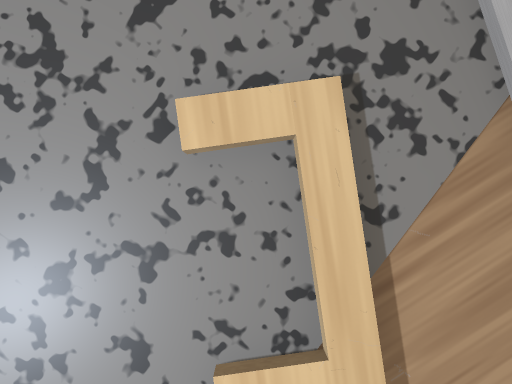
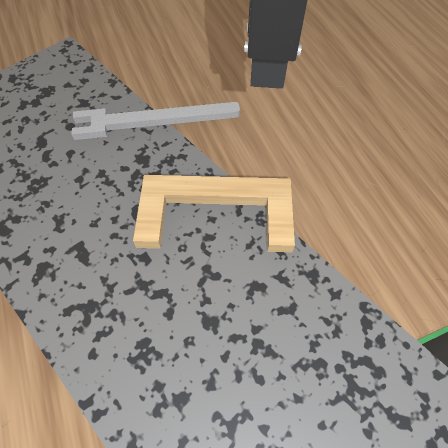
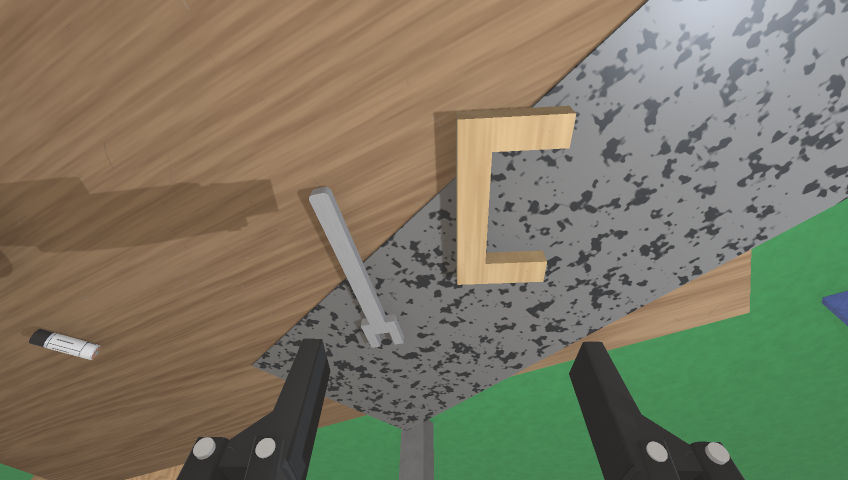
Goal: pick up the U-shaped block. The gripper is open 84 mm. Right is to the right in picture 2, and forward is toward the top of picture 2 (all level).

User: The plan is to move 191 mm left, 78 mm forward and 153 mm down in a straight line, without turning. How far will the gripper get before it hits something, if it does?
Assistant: About 248 mm
